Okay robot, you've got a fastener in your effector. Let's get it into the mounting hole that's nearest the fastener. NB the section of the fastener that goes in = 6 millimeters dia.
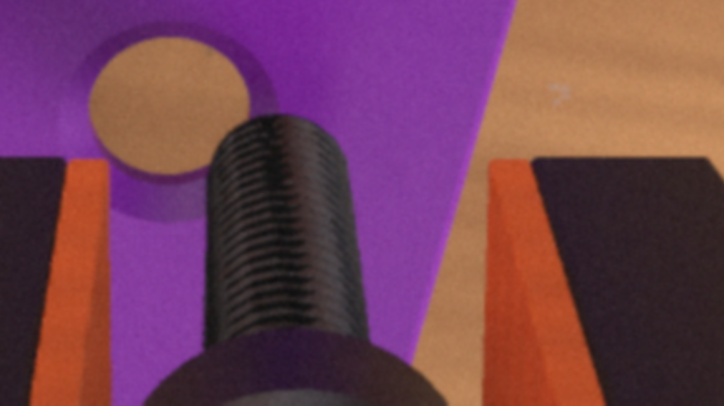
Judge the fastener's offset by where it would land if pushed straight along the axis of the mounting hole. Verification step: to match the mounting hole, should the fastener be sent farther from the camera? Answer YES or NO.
NO
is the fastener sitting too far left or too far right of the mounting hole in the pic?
too far right
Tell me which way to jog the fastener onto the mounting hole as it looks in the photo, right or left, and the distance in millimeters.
Left, 4.3 millimeters
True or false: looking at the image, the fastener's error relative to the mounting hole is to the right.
True
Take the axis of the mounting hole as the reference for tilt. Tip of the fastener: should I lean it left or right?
Left.
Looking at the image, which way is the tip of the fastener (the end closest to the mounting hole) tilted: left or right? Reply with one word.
right
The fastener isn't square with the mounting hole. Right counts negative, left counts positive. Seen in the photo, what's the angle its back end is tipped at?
2.0°
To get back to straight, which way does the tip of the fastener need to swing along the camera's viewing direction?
Toward the camera
